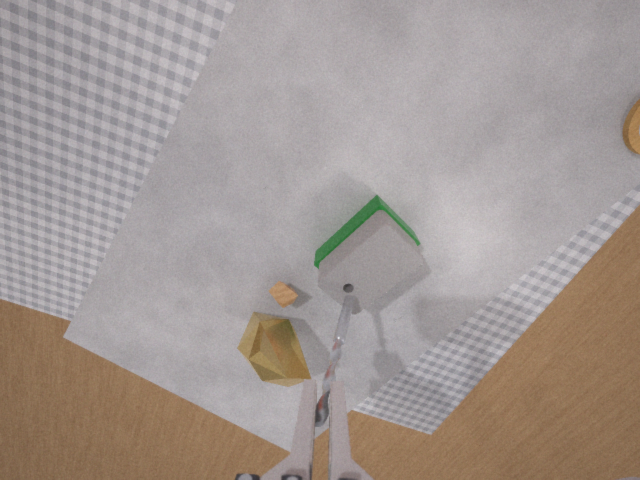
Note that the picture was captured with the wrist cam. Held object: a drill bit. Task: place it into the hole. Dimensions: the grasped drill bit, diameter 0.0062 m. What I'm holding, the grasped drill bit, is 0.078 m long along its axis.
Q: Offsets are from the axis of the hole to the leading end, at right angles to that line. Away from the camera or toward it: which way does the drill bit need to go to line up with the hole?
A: toward
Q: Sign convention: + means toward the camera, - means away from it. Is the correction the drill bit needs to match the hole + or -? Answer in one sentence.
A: The correction is +.
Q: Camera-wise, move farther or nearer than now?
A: Nearer
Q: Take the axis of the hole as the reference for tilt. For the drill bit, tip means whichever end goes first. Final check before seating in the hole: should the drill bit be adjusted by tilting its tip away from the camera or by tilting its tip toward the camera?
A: It should be adjusted by tilting its tip 5° away from the camera.
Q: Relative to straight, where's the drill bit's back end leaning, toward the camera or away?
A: It's leaning away from the camera.
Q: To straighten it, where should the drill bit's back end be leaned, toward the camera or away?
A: It should be leaned toward the camera.
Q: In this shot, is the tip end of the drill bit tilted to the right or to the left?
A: It's tilted to the right.
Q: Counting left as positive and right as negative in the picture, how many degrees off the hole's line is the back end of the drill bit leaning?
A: 12°
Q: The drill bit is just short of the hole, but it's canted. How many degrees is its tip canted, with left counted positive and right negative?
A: -12°
